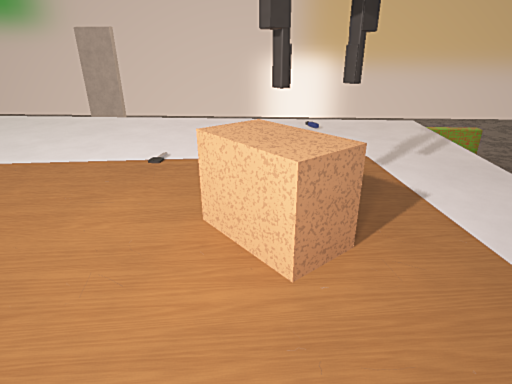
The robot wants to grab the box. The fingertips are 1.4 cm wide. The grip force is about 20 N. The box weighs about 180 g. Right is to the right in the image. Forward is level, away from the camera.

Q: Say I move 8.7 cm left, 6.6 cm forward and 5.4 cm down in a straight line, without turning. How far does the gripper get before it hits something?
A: All the way
